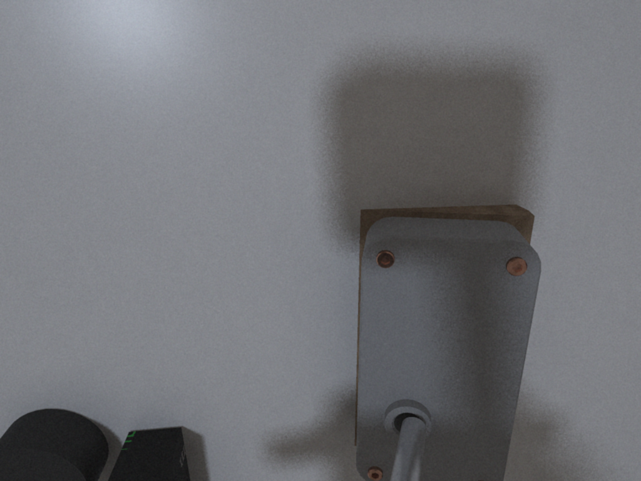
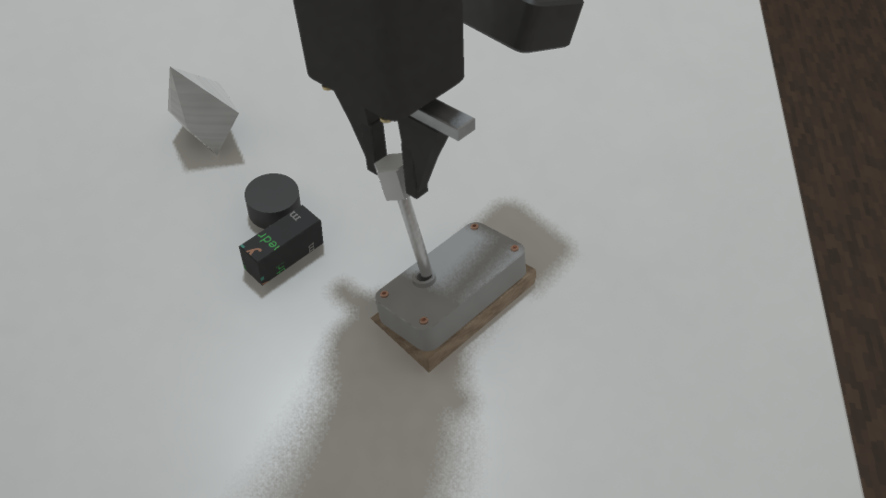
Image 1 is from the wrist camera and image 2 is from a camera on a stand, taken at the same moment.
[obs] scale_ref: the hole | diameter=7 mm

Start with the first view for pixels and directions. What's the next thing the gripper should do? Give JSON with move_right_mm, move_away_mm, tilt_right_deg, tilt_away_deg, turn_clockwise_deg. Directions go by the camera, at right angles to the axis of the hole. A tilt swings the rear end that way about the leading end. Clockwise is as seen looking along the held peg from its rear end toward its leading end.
{"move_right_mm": -1.5, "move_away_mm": 1.0, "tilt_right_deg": 9, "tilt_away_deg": 1, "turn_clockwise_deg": 0}

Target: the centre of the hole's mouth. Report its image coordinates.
x=407, y=425

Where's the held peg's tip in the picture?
x=414, y=427

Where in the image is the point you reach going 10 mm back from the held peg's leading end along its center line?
x=408, y=458

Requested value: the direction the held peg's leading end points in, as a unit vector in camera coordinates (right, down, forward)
[0.32, -0.32, 0.89]

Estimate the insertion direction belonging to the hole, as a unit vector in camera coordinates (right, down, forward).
[0.17, -0.33, 0.93]

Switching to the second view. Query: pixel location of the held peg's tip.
x=426, y=273

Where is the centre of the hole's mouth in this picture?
x=423, y=275

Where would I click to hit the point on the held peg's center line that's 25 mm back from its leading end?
x=413, y=231

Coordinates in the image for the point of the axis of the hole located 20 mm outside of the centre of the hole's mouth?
x=417, y=245

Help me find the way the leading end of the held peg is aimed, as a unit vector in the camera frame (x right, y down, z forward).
[0.23, 0.79, 0.56]

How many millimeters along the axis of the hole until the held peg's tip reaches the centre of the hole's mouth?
2 mm

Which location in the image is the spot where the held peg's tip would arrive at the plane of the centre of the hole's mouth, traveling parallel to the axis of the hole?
x=427, y=275

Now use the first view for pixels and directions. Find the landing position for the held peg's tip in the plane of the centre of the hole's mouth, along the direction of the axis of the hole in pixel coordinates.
x=413, y=422

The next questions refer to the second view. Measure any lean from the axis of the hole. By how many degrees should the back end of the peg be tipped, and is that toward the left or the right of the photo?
5°, toward the right.

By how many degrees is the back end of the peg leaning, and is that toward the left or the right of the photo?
5°, toward the left.

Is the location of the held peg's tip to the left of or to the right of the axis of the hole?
Right

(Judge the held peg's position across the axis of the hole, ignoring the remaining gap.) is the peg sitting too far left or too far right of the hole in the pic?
too far right
